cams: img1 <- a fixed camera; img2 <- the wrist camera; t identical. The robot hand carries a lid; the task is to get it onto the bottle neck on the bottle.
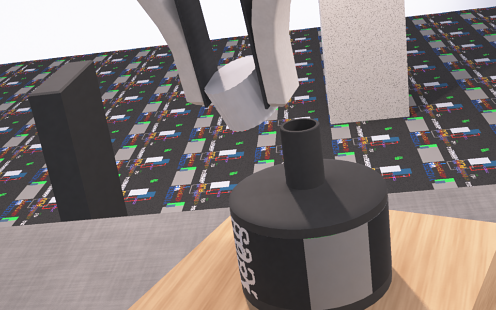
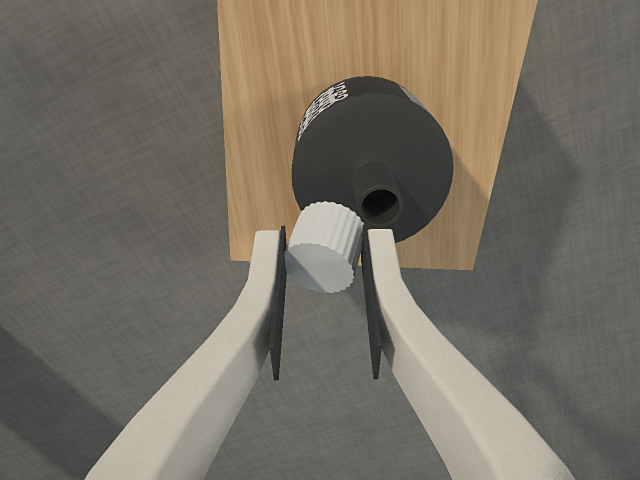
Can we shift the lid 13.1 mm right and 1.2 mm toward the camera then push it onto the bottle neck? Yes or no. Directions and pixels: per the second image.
No. Swing the lid's back end 18° right and 16° toward the camera, pivoting on its leading end. Then make that move, and push it straight on.
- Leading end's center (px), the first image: [253, 112]
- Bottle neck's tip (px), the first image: [299, 124]
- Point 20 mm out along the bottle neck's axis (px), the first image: [292, 59]
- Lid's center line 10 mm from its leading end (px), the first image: [237, 85]
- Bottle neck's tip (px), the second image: [380, 207]
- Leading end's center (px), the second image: [331, 227]
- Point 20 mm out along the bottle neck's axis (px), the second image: [390, 244]
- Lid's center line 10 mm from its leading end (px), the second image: [321, 256]
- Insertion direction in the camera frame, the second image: [0.00, -0.48, 0.88]
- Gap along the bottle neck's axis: 4.9 mm
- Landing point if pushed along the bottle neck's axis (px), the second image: [331, 219]
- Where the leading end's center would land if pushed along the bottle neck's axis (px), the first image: [255, 127]
